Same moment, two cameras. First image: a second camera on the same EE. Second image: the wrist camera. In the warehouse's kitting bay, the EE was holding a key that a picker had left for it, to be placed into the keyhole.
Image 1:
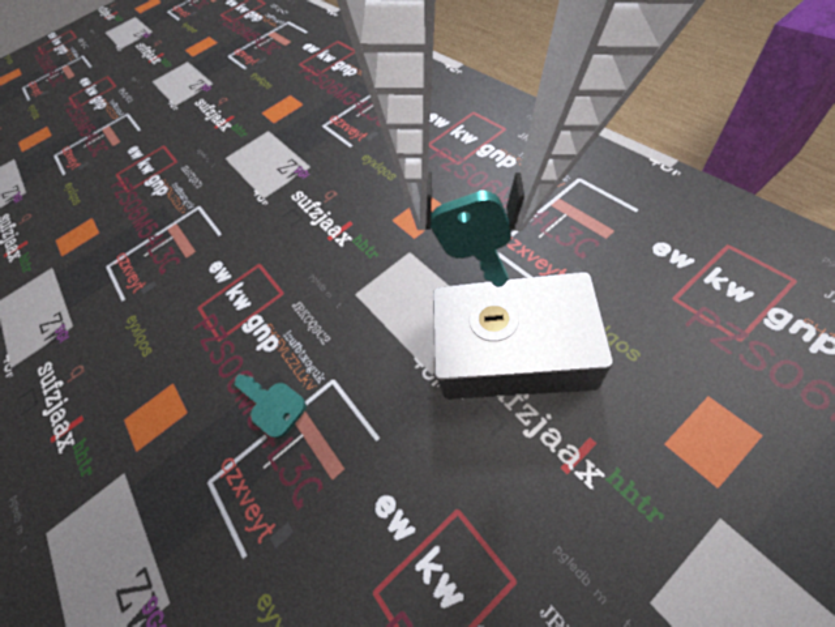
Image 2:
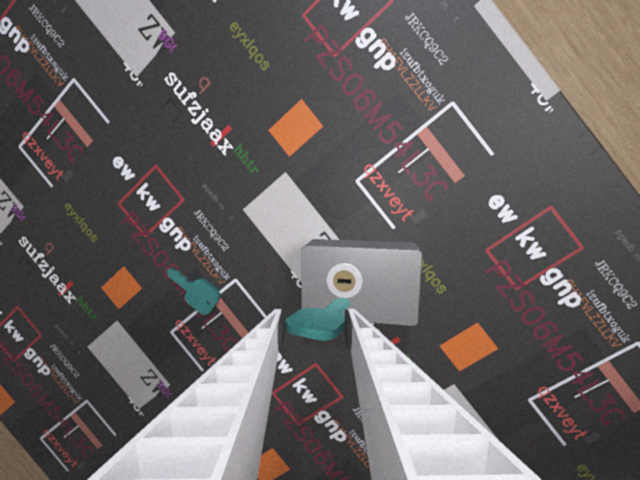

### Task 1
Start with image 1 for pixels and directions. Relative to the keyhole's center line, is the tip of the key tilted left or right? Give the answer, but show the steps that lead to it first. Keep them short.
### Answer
Tip at x=499, y=284
30 mm back along its center line: x=475, y=236
If it were straight, that would be at x=498, y=234
The difference has a component of 23.0 px left
At about 3.0 px/mm, that's 23.0 / 3.0 = 7.7 mm
Its tail end leans asin(7.7 / 30) = 15° that way, so its tip points right
Answer: Right
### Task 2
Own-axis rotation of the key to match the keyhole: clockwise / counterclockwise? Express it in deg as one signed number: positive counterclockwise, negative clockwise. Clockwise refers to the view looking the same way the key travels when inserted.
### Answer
0
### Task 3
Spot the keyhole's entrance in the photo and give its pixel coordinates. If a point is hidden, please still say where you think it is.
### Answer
x=493, y=318
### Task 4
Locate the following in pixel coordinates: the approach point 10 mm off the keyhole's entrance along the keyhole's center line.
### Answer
x=493, y=307
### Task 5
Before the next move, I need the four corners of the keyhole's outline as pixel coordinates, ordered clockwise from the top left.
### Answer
x=483, y=316, x=503, y=314, x=504, y=320, x=484, y=322
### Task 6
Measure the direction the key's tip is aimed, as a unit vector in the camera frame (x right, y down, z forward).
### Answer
[0.42, 0.50, 0.76]
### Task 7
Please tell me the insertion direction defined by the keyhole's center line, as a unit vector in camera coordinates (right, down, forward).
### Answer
[0.18, 0.51, 0.84]
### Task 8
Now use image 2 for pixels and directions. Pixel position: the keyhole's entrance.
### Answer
x=344, y=281
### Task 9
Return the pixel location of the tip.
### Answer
x=344, y=300
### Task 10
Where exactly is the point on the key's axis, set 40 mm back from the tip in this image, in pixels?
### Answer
x=311, y=326
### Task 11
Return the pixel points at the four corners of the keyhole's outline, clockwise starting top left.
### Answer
x=337, y=278, x=351, y=279, x=351, y=284, x=337, y=283
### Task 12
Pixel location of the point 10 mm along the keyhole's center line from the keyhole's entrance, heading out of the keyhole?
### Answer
x=342, y=286
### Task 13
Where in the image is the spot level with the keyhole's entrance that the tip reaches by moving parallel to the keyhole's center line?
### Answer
x=348, y=283
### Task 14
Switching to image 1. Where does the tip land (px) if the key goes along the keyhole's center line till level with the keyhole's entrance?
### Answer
x=500, y=320
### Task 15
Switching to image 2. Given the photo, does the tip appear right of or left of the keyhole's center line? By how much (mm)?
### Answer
Right, 3.3 mm
